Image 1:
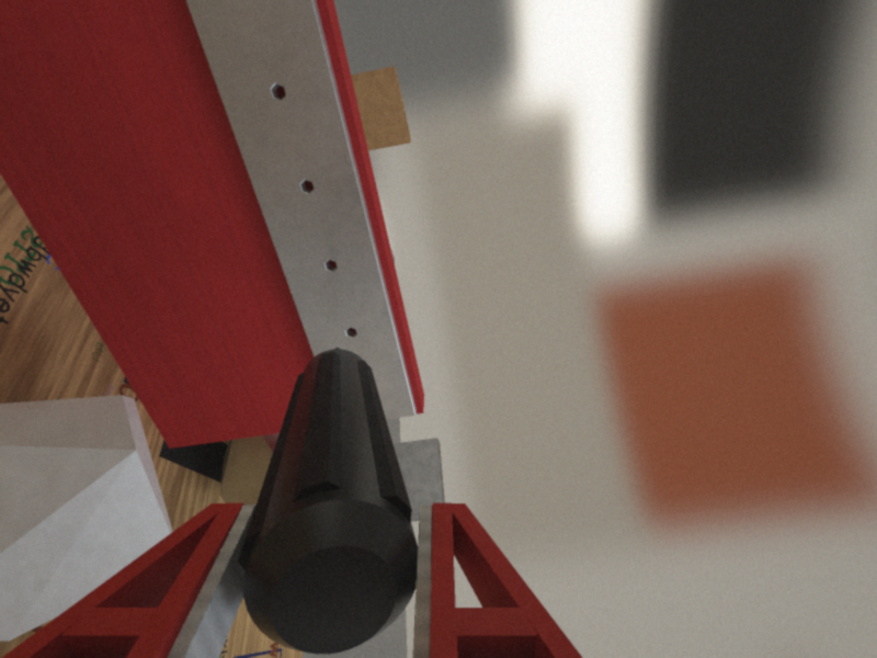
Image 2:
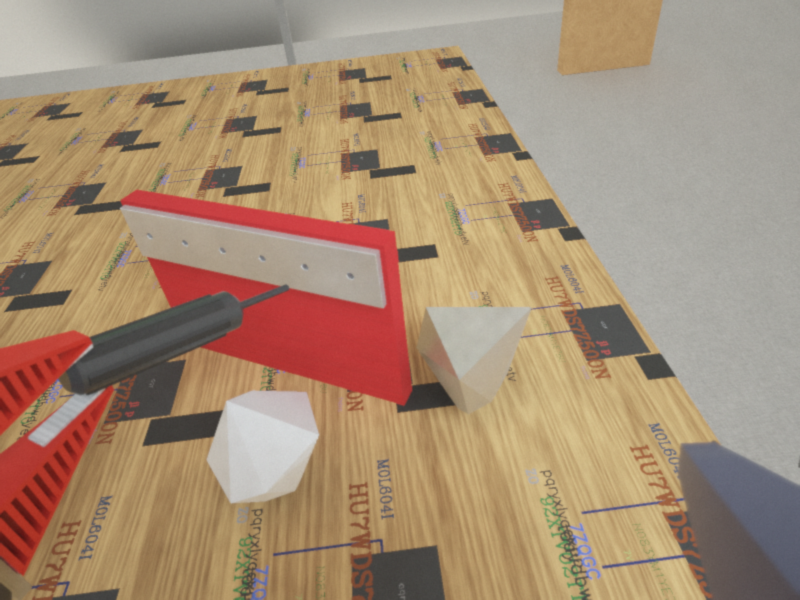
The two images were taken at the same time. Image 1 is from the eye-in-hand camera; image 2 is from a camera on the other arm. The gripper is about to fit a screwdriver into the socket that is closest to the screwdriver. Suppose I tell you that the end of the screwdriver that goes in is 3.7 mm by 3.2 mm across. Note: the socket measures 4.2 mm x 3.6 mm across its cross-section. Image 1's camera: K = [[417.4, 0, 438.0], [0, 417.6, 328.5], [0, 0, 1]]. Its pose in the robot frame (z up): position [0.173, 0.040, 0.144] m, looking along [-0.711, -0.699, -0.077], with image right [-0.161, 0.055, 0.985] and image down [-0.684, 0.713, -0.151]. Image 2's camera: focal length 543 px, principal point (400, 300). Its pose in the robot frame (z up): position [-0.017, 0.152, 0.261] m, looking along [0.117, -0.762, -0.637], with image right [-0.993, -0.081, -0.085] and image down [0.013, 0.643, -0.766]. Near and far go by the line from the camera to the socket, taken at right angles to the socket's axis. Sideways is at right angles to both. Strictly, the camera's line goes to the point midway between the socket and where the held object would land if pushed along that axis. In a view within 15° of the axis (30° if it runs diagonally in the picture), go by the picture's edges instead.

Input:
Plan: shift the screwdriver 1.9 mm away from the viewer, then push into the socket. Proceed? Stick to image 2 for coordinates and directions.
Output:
Not yet. That move goes the wrong way. Swing the screwdriver's back end 21.1 deg to the right and 2.6 deg away from the viewer, pivoting on its tip. Roll it 9.8 deg anticlockwise, as seen from its back end. Shift the screwdriver 1.9 mm toward the viewer. Then slide it straight in.
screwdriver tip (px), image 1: (337, 352)
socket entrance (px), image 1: (351, 332)
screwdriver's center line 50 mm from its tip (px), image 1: (337, 402)
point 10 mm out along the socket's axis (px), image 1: (346, 345)
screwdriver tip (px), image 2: (287, 287)
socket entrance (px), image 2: (304, 267)
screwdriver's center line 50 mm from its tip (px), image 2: (200, 321)
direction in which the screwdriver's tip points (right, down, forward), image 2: [0.61, -0.32, 0.73]
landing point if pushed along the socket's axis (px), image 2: (303, 269)
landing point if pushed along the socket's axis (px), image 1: (346, 330)
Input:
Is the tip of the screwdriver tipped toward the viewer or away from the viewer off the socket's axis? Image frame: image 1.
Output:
away
